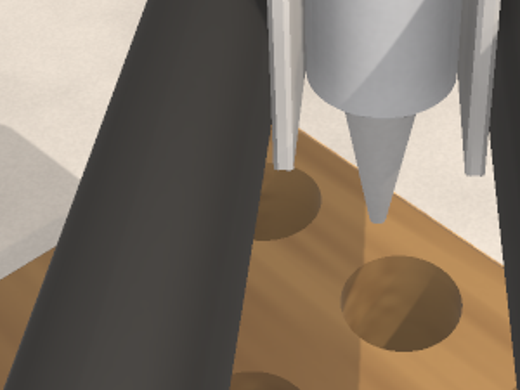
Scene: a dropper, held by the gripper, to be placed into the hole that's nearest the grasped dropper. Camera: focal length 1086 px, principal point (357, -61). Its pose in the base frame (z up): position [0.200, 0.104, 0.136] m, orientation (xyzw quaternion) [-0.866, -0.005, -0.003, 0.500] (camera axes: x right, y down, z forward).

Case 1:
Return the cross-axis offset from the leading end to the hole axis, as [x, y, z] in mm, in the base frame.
[3.2, 0.5, 0.0]
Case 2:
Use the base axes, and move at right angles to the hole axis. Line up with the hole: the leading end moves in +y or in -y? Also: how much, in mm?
0.5 mm +y
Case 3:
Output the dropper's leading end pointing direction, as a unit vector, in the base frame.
[0.00, 0.00, -1.00]
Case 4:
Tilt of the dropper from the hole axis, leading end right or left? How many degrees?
0°
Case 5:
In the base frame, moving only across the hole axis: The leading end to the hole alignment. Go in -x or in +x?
+x
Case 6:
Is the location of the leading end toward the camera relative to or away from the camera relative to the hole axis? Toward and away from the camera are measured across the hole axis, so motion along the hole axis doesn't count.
toward
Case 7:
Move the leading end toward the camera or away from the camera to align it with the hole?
away
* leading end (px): (377, 218)
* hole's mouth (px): (401, 301)
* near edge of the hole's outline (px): (400, 351)
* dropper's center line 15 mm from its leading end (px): (380, 116)
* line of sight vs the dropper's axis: 46°
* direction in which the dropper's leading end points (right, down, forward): [-0.01, 0.87, 0.50]
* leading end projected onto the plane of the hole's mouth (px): (375, 304)
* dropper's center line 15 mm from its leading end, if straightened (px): (380, 116)
